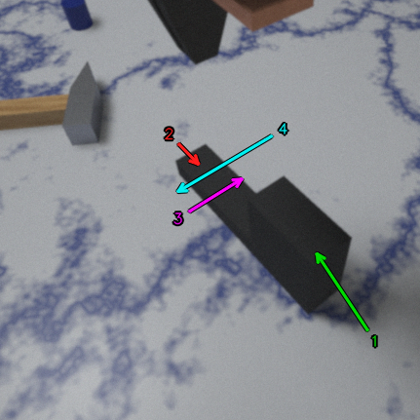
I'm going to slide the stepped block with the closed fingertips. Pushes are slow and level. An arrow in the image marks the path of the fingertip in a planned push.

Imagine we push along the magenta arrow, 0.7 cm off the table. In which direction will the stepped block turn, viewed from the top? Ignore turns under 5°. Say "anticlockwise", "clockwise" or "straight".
clockwise
